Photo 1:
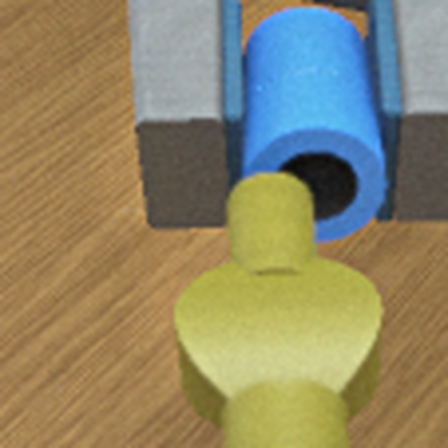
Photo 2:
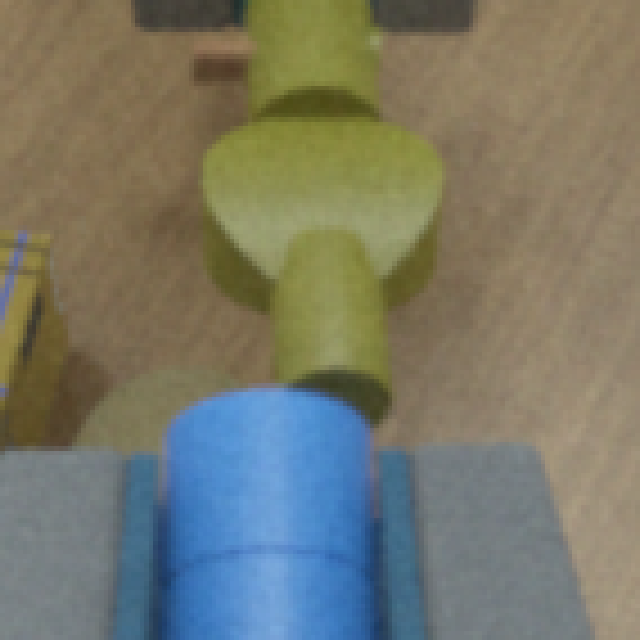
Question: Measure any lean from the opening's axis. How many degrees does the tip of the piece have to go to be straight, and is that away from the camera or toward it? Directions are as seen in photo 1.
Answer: 10°, away from the camera
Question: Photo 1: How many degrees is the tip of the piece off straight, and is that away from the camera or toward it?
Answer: 10°, toward the camera
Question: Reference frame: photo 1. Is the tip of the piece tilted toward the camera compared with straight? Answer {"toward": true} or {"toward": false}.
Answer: {"toward": true}
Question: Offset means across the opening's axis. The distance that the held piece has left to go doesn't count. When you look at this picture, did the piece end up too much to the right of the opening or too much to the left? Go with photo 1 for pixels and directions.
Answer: left
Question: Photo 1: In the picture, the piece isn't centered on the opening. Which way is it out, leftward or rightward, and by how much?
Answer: Leftward, 4.5 mm
